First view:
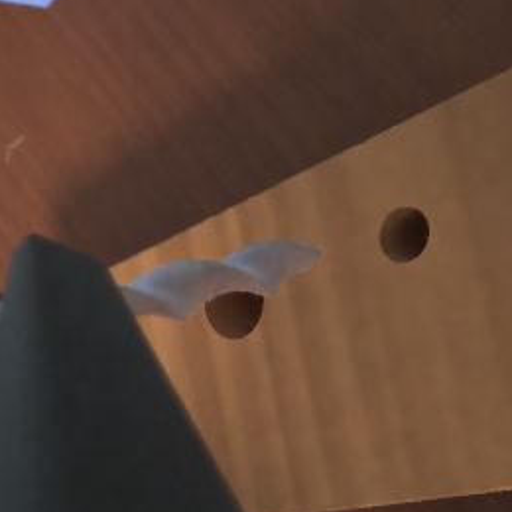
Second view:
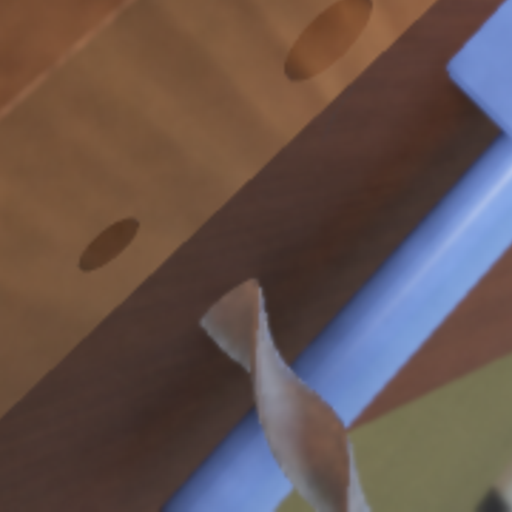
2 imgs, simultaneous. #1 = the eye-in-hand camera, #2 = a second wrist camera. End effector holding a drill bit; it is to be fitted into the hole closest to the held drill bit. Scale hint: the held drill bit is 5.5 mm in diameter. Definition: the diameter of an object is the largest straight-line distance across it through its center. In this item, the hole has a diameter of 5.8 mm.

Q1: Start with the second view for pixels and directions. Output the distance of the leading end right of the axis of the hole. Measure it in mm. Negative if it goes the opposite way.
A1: 4.5
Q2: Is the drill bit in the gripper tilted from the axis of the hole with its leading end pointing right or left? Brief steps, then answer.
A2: Leading end at x=229, y=301
10 mm back along its center line: x=289, y=406
If it were straight, that would be at x=308, y=400
The difference has a component of 18.7 px left
At about 14.23 px/mm, that's 18.7 / 14.23 = 1.3 mm
Its back end leans asin(1.3 / 10) = 7° that way, so its leading end points right
So: right
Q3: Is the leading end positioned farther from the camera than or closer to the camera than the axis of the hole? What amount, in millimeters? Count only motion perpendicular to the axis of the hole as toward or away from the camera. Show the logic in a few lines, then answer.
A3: The second view: leading end at x=229, y=301, hole at x=109, y=244
The first view: leading end at x=298, y=261, hole at x=403, y=234
Let g be the gap along the axis, d the offset away from the second view's camera, and s the offset to the right in the second view
s ≈ 4.5 mm
In the second view it looks 9.6 mm out along the axis: 0.91 g + 0.4 d - 0.01 s = 9.6
In the first view it looks 2.7 mm across the axis (down is positive): -0.98 d + 0.22 s = 2.7
Solving: g = 11.4 mm, d = -1.7 mm
So: closer, 1.7 mm
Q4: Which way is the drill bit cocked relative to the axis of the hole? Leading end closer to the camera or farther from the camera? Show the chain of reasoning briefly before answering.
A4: If it were straight, the drill bit would be seen about 71° from end-on
It's seen about 62° from end-on
Its back end leans 71 - 62 = 9° closer to the camera, so its leading end points farther from the camera
So: farther
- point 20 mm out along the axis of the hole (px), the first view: x=271, y=233
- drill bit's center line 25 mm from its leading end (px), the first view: x=143, y=301
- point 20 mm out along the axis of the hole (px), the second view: x=256, y=436
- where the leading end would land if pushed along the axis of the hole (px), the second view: x=147, y=199
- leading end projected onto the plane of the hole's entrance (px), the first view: x=368, y=259
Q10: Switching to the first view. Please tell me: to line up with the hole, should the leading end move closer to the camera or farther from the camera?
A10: closer
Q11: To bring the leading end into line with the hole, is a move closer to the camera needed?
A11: yes
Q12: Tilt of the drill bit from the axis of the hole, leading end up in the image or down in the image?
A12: up
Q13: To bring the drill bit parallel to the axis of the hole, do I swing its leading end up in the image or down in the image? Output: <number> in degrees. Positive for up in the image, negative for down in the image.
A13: -7
